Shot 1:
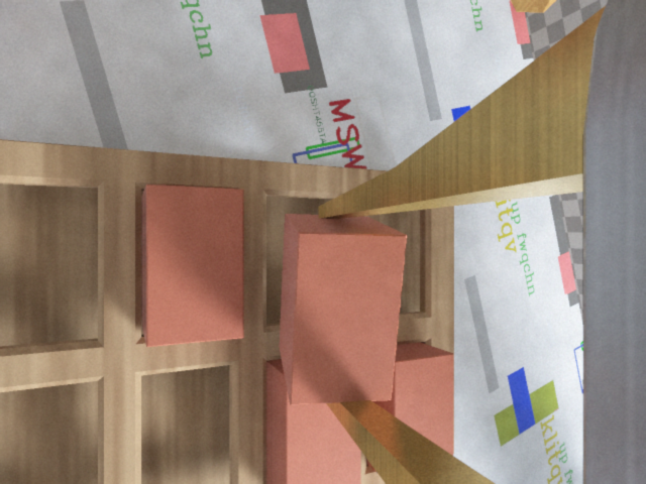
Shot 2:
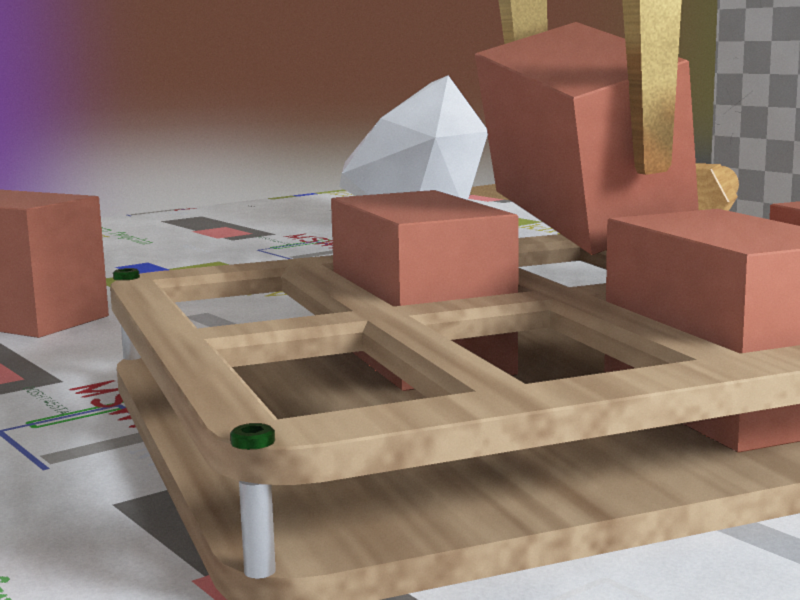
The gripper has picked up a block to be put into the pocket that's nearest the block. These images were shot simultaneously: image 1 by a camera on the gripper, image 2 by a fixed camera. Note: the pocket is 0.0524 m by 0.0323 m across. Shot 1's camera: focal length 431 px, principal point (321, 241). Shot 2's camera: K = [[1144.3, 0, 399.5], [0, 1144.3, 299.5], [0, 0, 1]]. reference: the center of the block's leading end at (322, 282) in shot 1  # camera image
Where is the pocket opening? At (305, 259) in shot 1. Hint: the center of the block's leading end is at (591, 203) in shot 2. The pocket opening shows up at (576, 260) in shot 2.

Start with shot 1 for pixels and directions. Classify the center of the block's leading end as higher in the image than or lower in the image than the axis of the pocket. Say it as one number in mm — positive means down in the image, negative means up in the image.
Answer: 7.6

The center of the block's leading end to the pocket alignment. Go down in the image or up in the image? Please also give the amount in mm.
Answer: up, 7.6 mm

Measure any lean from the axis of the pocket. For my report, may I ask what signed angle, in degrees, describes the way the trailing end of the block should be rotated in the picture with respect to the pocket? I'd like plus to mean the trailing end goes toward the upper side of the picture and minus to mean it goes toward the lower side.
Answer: +13.1°

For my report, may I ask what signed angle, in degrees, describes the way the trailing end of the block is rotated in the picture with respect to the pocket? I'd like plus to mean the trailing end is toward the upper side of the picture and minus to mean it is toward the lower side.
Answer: -13.1°

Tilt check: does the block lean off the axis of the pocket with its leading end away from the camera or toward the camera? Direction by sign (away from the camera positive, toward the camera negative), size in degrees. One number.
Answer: 12.6

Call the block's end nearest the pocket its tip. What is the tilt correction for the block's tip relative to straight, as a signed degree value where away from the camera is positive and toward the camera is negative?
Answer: -12.6°
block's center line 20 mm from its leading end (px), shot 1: (333, 299)
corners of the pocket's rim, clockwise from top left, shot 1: (268, 194), (340, 197), (340, 320), (268, 327)
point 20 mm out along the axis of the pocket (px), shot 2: (577, 187)
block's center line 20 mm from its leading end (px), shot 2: (583, 132)
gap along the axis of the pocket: 16.6 mm
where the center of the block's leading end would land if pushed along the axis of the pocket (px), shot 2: (591, 265)
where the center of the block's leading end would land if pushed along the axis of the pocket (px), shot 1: (305, 278)
